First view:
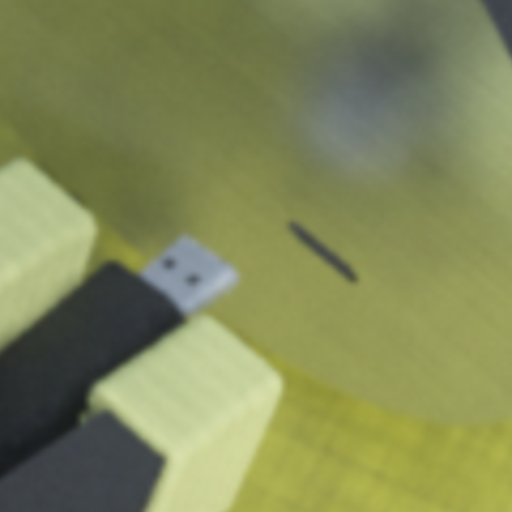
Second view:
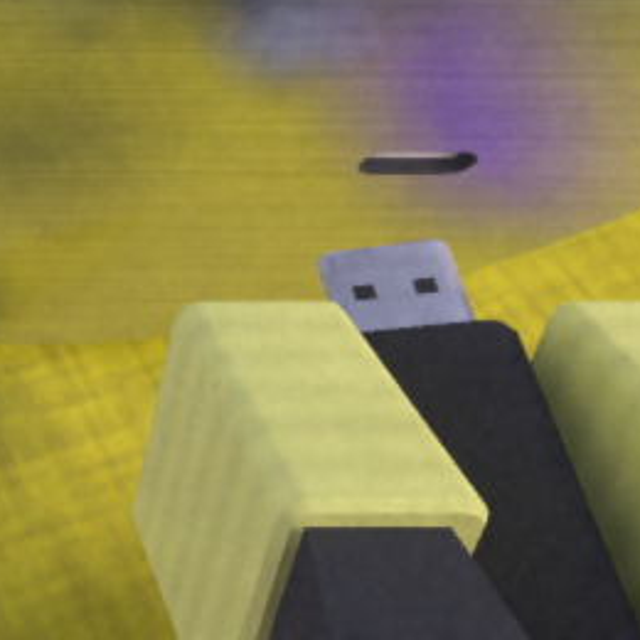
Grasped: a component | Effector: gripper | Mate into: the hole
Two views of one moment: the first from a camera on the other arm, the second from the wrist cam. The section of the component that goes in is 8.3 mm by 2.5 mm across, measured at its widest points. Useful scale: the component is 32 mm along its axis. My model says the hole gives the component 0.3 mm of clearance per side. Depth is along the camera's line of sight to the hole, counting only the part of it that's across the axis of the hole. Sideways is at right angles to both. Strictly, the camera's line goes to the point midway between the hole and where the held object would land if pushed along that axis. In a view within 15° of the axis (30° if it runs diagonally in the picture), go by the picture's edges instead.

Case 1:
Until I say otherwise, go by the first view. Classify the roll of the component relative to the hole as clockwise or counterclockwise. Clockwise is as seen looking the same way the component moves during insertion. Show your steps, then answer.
Across its leading end, its midline runs from (207,249) to (215,267)
Matched to the hole, that would run from (211,252) to (211,264)
So it's rolled about 25° counterclockwise
So: Counterclockwise
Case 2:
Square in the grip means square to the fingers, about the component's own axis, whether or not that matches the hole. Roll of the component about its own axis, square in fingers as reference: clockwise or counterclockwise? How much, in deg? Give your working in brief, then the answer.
Across its leading end, its midline runs from (207,249) to (215,267)
Square in the fingers, that would run from (211,252) to (211,264)
So it's rolled about 25° counterclockwise
So: Counterclockwise, 25 deg
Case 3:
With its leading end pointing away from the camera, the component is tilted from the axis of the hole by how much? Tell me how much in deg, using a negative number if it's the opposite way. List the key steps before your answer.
If it were straight, the component would be seen about 71° from end-on
It's seen about 73° from end-on
Its rear end leans 73 - 71 = 2° away from the camera, so its leading end points toward the camera
So: -2
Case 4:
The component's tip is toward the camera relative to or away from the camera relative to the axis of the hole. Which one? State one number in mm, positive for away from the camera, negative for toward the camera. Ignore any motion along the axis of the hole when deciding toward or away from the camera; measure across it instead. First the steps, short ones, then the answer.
The first view: leading end at (211,258), hole at (322,251)
The second view: leading end at (379,252), hole at (417,163)
Let g be the gap along the axis, d the offset away from the first view's camera, and s the offset downward in the first view
s ≈ -6.8 mm
In the first view it looks 7.9 mm out along the axis: 0.93 g + 0.36 d + 0.01 s = 7.9
In the second view it looks -4.5 mm across the axis (right is positive): -0.82 d + 0.57 s = -4.5
Solving: g = 8.3 mm, d = 0.8 mm
So: 0.8
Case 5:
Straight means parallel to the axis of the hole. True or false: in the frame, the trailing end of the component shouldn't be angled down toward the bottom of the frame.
False
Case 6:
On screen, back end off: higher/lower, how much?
Higher, 4°
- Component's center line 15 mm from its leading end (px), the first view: (92,359)
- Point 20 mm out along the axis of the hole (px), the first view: (177,394)
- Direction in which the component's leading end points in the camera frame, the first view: [0.73, -0.65, 0.19]
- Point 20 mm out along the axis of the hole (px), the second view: (545,431)
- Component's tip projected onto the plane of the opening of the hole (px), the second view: (337,153)
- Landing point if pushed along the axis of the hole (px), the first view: (270,201)
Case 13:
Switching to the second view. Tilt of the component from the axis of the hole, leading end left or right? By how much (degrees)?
Right, 4 deg
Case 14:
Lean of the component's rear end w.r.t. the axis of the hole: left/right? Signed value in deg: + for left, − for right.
4
